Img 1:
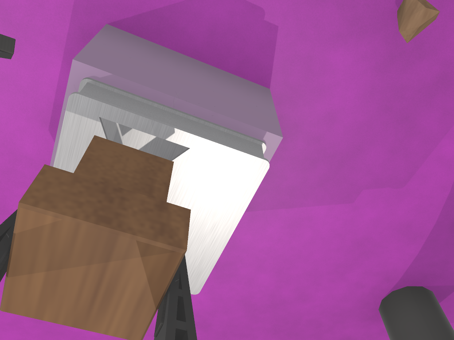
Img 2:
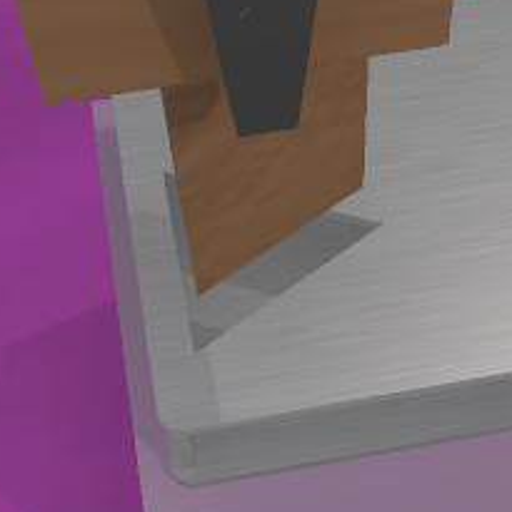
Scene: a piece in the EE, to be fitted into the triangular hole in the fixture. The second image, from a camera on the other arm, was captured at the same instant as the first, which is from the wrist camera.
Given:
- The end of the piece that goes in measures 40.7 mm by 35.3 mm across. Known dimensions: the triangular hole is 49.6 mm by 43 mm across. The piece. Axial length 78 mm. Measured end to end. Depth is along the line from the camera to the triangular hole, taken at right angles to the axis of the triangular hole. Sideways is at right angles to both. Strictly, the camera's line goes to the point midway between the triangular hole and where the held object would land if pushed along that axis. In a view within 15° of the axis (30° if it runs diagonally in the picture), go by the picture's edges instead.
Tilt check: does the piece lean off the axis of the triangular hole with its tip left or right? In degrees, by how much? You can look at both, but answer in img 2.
0.0 deg

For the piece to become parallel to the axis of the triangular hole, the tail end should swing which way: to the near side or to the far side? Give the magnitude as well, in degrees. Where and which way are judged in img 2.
far side, 0.1 deg

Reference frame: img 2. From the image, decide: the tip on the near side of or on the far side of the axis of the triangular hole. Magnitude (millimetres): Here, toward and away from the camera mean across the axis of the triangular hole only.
near side, 2.5 mm

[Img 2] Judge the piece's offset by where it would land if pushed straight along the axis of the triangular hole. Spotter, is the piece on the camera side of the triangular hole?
Yes
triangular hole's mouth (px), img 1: [138, 154]
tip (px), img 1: [129, 166]
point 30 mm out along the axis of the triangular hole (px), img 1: [127, 186]
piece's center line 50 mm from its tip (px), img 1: [106, 231]
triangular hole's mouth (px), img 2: [247, 245]
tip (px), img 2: [243, 208]
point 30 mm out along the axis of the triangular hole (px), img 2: [236, 135]
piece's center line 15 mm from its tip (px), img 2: [238, 150]
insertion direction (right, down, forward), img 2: [0.02, 0.55, 0.84]
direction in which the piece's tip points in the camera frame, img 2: [0.02, 0.54, 0.84]
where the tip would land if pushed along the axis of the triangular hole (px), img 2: [248, 254]
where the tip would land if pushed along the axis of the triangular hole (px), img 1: [133, 152]
